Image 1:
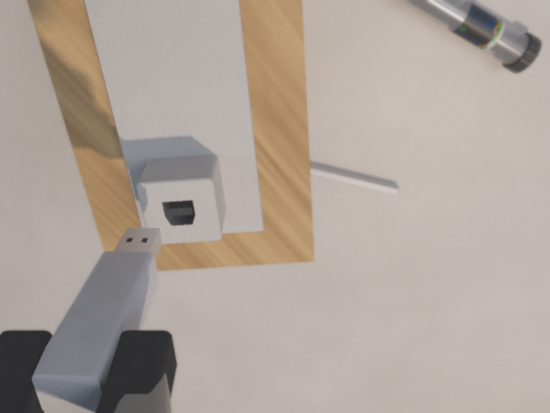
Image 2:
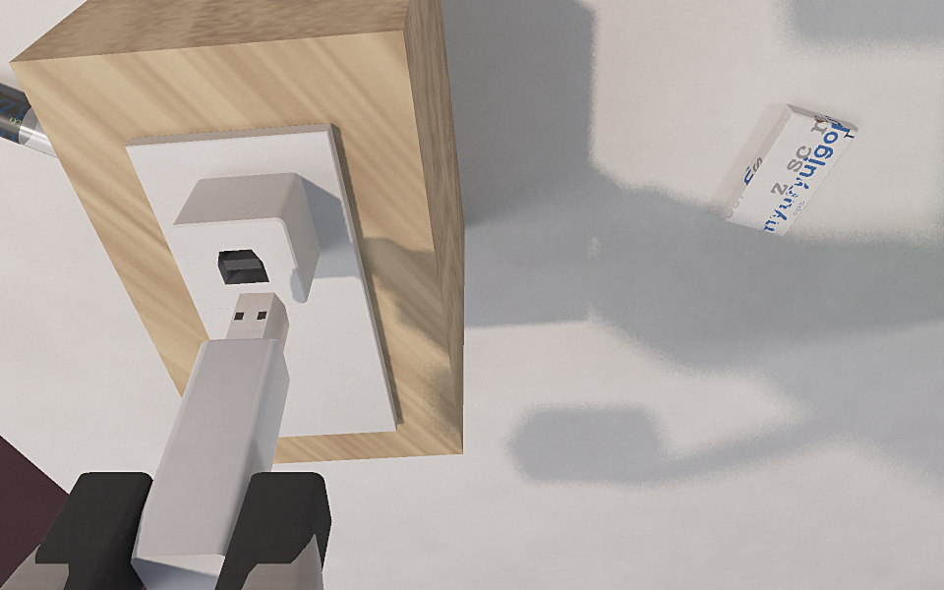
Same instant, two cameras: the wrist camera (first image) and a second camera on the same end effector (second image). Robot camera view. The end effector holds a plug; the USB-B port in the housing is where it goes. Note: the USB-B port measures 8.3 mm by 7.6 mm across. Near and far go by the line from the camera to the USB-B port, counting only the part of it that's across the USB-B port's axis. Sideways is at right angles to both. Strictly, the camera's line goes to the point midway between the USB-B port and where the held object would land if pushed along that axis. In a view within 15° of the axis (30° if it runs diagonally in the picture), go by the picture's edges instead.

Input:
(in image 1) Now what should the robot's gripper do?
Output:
Swing the plug's tail end 2.2 deg right, pivoting on its leading end. Roll it 4.5 deg counterclockwise, as seen from its tail end. Move the plug 6 mm right and 3 mm towards the camera. Then slide it straight in.

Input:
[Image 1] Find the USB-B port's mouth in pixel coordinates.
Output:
[179, 213]

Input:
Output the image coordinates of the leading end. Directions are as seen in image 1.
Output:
[145, 239]

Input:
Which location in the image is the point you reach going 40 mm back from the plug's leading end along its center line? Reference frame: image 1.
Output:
[84, 365]

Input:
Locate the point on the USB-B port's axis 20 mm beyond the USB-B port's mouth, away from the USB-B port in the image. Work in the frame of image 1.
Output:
[165, 257]

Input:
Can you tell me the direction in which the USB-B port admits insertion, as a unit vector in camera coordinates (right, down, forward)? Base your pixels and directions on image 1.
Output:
[0.00, -0.50, 0.87]

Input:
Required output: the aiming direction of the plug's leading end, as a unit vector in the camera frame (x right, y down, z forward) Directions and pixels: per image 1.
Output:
[0.04, -0.49, 0.87]

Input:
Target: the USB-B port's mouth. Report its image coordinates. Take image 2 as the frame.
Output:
[241, 267]

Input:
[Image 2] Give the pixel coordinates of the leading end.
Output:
[261, 308]

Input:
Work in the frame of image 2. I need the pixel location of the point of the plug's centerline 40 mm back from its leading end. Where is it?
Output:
[201, 526]

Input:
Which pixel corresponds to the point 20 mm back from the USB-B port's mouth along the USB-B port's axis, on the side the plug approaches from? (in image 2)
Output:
[210, 345]

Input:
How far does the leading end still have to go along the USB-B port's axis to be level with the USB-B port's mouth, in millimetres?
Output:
12 mm

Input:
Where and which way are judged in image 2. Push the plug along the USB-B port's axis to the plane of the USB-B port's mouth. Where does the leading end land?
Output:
[276, 264]

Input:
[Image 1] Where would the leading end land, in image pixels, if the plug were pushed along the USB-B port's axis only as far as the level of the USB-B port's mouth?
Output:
[155, 214]
